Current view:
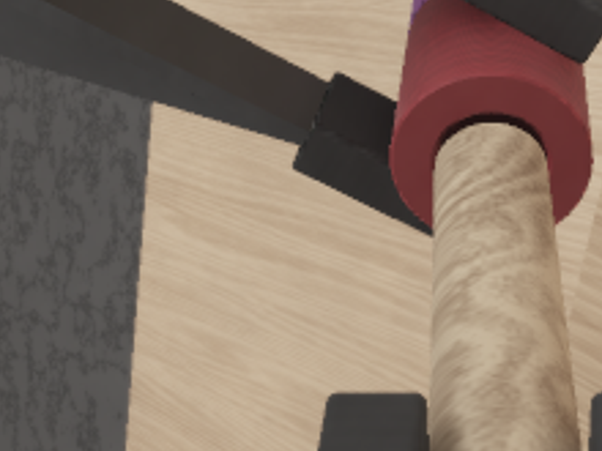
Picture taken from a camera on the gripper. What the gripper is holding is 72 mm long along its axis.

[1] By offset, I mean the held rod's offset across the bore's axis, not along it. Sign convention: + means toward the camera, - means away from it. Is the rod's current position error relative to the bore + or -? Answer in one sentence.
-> The error is +.
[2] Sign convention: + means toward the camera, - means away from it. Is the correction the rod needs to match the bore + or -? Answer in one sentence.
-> The correction is -.
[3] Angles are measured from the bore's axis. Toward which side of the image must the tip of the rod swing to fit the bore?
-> Right
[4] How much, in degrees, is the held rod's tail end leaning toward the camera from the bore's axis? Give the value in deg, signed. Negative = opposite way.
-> 0
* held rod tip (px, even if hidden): (490, 163)
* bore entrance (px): (491, 163)
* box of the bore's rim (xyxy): [435, 115, 547, 209]
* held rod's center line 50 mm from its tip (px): (504, 436)
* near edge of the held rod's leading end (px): (491, 128)
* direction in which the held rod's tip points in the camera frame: [-0.06, -0.56, 0.83]
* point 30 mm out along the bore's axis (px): (488, 304)
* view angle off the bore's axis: 32°
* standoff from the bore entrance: 2.9 mm
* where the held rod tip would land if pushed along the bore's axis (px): (490, 151)
